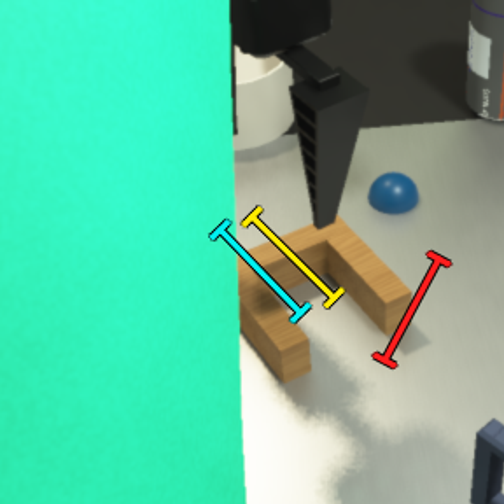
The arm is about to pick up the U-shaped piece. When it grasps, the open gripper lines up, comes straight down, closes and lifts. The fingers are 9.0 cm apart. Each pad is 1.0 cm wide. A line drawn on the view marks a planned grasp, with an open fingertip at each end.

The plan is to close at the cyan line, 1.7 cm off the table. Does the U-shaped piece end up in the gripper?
Yes.
